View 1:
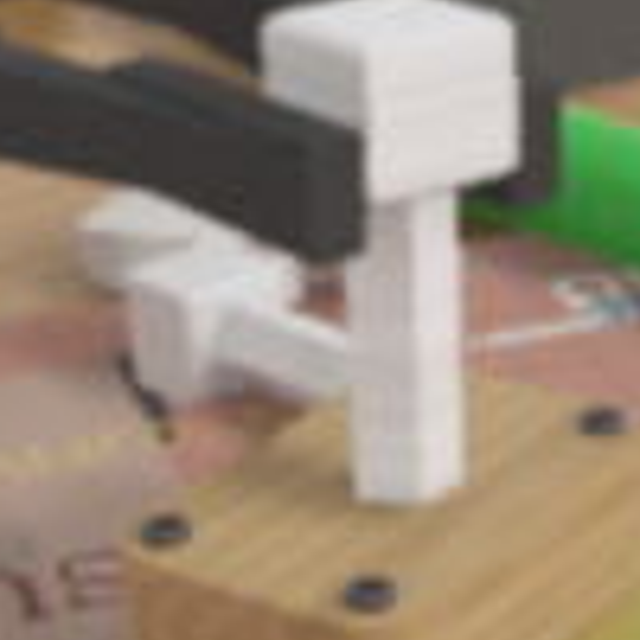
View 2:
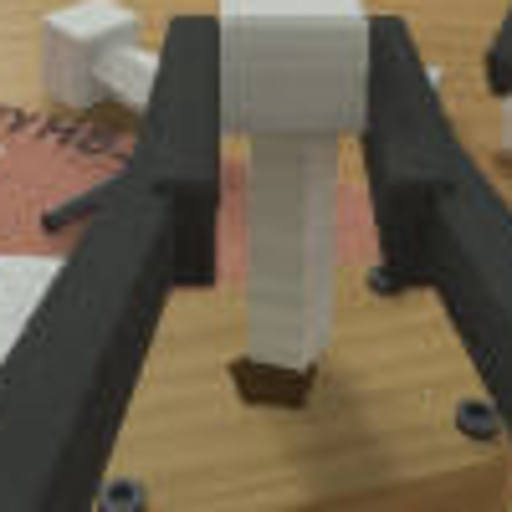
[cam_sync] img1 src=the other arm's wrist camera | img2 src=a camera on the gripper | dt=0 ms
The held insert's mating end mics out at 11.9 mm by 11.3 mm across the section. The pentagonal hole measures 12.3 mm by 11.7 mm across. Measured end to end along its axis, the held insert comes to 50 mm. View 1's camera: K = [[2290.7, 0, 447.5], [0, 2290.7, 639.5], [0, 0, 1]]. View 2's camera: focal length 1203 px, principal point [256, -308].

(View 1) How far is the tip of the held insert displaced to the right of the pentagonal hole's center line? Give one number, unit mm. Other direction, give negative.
1.0
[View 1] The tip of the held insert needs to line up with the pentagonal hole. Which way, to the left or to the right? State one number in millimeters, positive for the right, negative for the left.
-1.0
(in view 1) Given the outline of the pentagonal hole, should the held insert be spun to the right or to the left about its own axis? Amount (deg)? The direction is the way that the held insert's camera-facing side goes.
right, 18 degrees
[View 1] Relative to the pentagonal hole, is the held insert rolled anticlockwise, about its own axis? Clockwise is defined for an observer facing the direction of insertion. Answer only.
no
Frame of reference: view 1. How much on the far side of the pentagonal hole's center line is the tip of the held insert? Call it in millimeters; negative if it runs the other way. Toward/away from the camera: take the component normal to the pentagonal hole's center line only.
-4.4
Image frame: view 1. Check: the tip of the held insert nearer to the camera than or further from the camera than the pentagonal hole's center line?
nearer
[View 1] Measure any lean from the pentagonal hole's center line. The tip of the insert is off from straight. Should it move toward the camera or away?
away
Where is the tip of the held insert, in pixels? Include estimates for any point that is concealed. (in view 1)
[403, 481]
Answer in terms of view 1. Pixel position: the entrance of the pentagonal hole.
[394, 484]
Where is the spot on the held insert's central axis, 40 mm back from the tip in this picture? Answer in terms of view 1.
[390, 116]
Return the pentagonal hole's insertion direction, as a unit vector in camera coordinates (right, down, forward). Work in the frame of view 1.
[0.05, 0.86, 0.52]
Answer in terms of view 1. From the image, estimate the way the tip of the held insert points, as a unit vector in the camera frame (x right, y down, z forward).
[0.02, 0.87, 0.49]
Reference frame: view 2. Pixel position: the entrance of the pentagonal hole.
[272, 377]
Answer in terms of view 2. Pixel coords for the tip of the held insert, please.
[285, 337]
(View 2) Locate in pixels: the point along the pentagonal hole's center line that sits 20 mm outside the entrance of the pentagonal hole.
[280, 238]
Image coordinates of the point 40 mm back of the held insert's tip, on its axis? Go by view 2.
[290, 60]
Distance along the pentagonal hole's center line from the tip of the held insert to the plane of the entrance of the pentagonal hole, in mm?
2.5 mm
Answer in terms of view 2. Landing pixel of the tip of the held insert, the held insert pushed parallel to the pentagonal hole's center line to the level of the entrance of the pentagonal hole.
[284, 354]
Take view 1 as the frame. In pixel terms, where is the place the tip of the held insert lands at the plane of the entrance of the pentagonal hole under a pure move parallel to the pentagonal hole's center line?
[404, 501]
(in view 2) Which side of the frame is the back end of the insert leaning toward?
Left
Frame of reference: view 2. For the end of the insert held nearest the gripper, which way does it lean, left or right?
left
